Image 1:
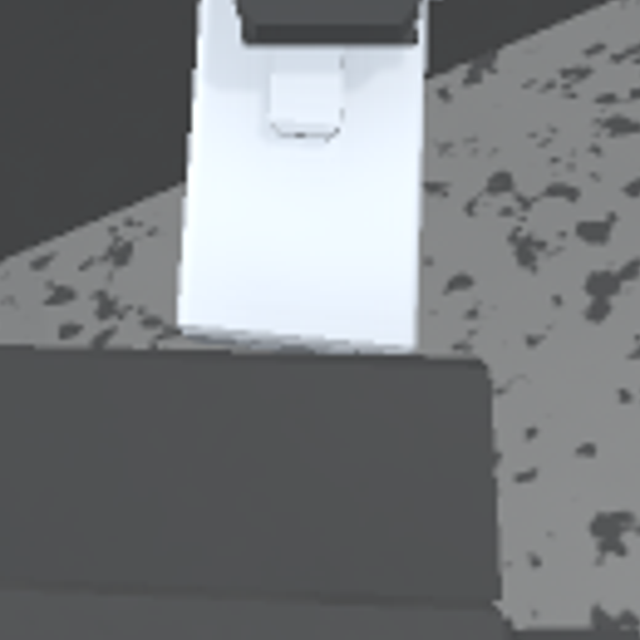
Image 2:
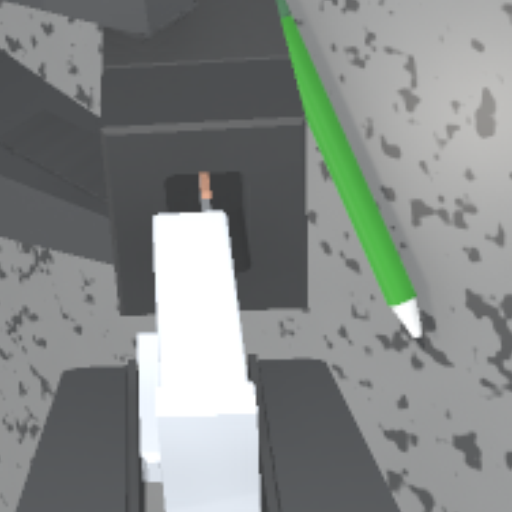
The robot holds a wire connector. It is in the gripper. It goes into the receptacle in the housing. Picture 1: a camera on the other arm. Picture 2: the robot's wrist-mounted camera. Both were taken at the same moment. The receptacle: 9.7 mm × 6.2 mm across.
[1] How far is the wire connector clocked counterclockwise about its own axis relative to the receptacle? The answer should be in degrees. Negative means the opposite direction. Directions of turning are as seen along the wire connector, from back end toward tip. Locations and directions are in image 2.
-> 0
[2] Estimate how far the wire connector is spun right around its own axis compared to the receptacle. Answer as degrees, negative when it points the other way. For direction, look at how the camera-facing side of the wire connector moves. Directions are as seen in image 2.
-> 0
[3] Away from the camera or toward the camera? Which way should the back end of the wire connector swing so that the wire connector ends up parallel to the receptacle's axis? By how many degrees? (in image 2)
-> 4° toward
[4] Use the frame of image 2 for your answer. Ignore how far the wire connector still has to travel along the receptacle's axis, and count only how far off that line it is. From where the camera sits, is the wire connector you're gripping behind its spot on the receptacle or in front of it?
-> Behind
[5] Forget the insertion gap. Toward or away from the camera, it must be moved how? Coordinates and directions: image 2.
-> Toward the camera
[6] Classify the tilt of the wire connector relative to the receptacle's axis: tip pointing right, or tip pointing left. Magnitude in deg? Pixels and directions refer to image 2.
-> 0°
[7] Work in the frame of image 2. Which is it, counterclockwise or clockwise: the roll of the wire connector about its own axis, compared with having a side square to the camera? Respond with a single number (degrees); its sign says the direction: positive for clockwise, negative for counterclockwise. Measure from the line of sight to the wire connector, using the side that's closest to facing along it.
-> +1
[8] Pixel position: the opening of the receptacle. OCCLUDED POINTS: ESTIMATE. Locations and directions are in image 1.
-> (240, 362)
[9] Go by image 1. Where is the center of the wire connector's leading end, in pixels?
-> (296, 348)
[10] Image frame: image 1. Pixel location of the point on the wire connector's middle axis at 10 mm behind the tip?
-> (309, 90)
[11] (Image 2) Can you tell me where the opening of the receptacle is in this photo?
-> (208, 224)
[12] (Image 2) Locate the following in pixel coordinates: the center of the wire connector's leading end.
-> (191, 253)
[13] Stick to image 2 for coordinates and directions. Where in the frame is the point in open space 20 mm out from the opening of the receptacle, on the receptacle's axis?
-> (233, 471)
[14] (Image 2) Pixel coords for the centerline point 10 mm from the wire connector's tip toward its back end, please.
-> (201, 370)
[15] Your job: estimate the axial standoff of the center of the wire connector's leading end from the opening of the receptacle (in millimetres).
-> 0.5
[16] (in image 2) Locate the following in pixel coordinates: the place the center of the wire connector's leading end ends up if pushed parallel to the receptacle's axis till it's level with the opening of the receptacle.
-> (191, 248)
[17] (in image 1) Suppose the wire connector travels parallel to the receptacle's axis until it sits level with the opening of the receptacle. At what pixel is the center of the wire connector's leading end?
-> (296, 361)
